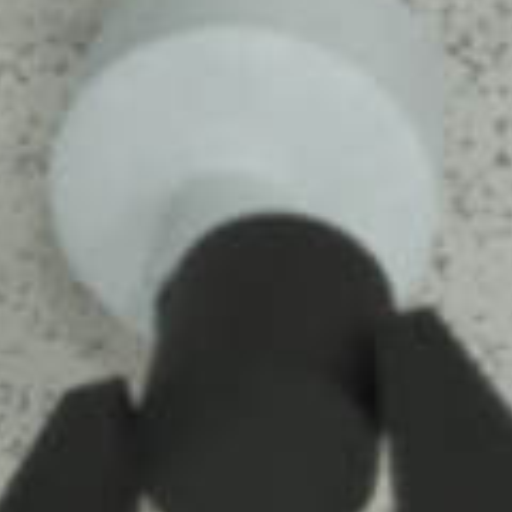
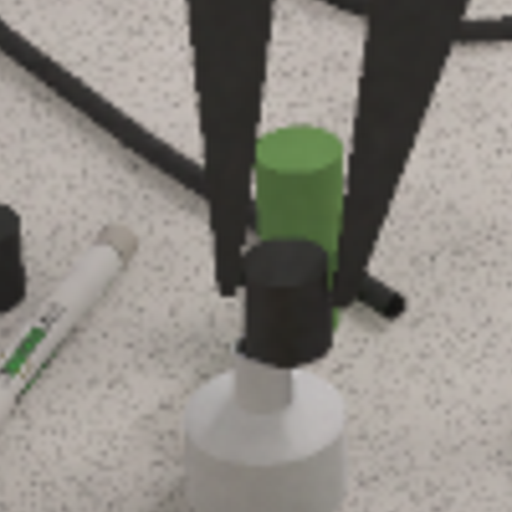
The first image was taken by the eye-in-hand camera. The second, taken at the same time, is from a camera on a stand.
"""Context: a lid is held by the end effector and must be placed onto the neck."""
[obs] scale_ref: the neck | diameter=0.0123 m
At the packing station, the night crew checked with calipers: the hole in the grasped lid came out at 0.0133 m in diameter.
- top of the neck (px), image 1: [215, 317]
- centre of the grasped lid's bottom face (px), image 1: [282, 307]
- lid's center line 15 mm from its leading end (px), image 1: [261, 421]
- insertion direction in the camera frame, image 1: [0.11, -0.58, 0.81]
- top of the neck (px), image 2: [261, 345]
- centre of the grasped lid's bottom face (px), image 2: [288, 343]
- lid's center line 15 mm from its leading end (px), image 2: [286, 281]
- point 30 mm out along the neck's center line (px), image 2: [256, 219]
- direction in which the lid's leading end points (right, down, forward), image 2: [0.03, 0.91, 0.42]
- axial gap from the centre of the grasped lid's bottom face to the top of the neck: 0 mm
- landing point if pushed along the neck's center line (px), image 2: [288, 344]
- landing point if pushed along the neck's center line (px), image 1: [282, 306]

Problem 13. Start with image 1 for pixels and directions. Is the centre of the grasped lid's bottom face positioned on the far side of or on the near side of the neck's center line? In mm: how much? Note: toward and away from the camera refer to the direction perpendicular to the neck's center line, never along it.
near side, 2 mm

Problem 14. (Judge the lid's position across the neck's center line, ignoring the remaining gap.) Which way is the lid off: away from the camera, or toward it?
toward

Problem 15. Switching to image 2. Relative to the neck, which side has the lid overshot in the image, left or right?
Right

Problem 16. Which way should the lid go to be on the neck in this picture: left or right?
left
